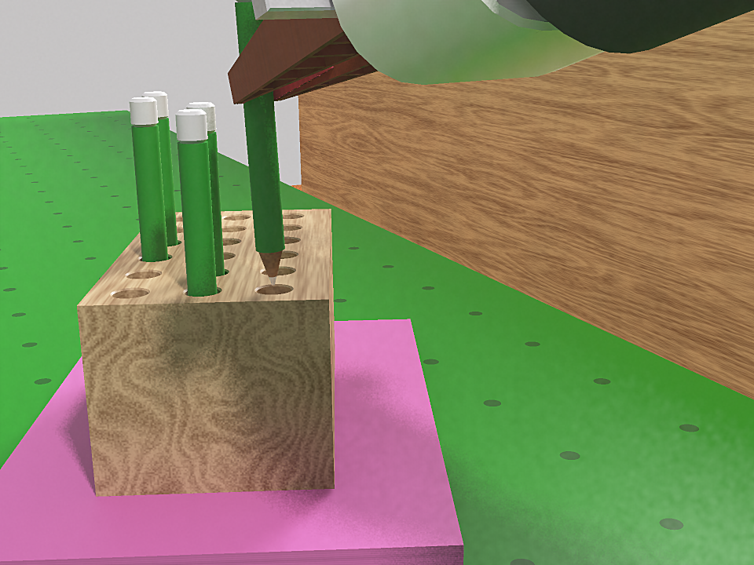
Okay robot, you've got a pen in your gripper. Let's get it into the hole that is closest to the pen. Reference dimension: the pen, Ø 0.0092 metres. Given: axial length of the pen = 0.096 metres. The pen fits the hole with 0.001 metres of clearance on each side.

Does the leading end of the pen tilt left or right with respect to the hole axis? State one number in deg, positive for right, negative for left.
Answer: 2
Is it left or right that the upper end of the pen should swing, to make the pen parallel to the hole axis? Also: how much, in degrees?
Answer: Right, 2°
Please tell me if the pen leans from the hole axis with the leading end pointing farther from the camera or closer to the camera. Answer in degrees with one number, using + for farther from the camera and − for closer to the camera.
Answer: 1
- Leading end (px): x=273, y=284
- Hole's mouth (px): x=274, y=289
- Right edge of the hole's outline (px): x=291, y=288
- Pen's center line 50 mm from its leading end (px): x=260, y=126
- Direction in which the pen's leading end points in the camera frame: [0.05, 0.95, 0.29]
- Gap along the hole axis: 1.7 mm
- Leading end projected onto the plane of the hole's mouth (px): x=273, y=290
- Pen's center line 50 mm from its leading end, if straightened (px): x=266, y=125
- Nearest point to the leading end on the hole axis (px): x=273, y=284
